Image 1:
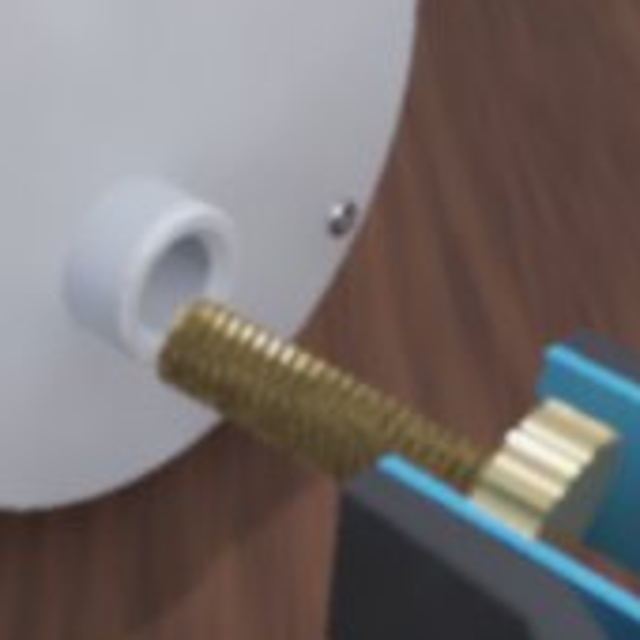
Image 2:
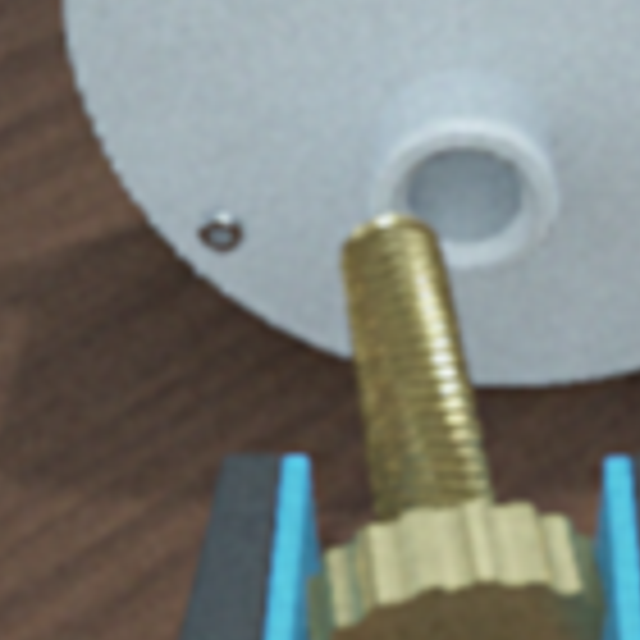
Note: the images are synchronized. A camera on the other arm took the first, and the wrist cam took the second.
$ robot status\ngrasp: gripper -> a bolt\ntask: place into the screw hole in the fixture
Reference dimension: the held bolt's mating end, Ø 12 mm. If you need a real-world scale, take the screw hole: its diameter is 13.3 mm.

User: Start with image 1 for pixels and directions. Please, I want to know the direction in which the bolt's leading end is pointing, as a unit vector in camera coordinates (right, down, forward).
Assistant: [-0.79, -0.50, 0.36]

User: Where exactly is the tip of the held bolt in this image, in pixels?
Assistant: [182, 339]

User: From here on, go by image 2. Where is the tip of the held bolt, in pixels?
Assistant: [390, 250]

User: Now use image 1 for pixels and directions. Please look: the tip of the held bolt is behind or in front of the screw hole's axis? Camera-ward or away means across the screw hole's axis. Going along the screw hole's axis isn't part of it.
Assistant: In front

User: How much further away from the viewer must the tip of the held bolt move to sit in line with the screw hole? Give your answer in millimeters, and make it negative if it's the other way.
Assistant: 6.3

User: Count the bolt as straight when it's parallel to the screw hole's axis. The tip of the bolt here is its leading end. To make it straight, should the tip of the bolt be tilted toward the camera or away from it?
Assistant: The tip should be tilted 11° away from the camera.

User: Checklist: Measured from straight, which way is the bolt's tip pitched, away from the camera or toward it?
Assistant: The tip is pitched 11° toward the camera.

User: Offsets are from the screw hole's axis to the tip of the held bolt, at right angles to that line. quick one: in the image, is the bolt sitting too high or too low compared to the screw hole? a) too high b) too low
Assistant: b

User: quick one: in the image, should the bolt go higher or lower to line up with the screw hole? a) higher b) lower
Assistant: a

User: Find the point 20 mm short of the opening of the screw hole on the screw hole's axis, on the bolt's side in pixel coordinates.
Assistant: [300, 355]

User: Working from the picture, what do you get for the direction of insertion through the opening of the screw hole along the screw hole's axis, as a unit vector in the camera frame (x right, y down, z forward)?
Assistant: [-0.69, -0.49, 0.53]

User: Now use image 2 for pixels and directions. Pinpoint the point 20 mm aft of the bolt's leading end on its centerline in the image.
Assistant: [415, 391]

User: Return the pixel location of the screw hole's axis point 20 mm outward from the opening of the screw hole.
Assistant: [464, 326]

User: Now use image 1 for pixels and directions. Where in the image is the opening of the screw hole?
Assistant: [184, 290]

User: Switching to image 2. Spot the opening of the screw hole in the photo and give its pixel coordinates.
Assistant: [464, 208]

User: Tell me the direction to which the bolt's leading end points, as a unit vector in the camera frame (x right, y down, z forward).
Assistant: [-0.15, -0.84, 0.53]

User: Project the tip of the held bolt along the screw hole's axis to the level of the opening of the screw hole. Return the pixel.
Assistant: [392, 205]

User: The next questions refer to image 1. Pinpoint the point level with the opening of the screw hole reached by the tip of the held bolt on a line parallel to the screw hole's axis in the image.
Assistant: [137, 312]

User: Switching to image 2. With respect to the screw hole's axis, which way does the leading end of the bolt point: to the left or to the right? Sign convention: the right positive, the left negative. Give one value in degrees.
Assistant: -9

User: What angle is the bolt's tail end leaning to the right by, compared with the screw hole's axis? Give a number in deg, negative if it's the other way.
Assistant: 9

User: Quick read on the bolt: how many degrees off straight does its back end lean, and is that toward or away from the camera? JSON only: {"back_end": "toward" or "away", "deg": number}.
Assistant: {"back_end": "away", "deg": 7}

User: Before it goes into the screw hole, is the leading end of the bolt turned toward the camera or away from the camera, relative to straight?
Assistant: toward
